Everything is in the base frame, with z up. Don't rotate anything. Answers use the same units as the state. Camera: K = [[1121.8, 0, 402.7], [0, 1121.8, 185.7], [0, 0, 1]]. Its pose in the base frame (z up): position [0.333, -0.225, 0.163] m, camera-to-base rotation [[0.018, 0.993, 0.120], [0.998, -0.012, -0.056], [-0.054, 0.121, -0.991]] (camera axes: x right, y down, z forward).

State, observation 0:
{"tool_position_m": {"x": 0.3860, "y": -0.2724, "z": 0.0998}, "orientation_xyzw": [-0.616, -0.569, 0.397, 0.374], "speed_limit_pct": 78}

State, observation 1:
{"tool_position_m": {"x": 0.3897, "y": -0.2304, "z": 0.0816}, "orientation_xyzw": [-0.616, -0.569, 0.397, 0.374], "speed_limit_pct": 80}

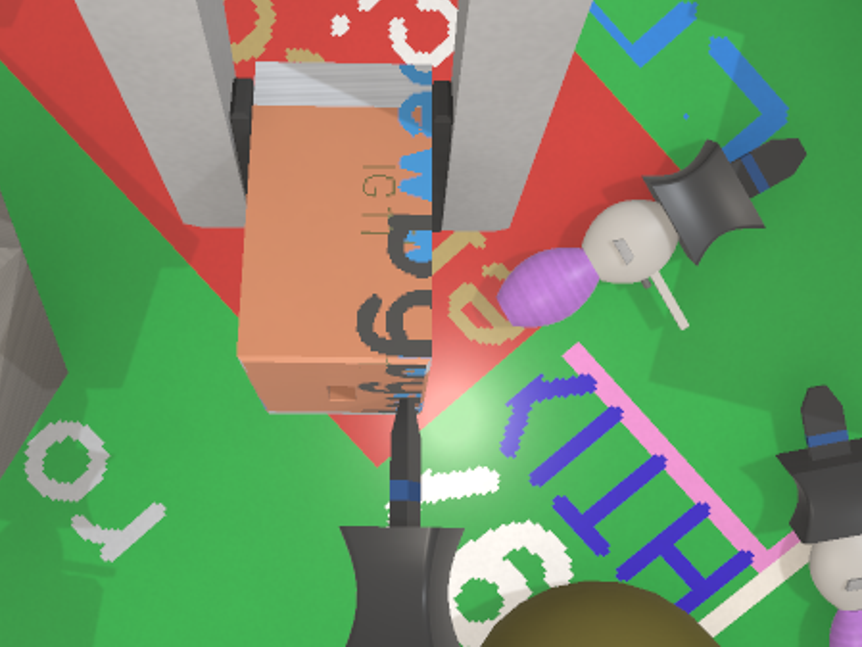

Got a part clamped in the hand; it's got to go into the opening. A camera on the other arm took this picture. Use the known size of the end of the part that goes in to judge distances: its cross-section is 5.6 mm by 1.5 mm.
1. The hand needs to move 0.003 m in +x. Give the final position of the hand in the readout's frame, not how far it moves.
{"x": 0.3927, "y": -0.2304, "z": 0.0816}
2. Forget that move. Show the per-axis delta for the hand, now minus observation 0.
{"x": 0.0037, "y": 0.0420, "z": -0.0182}
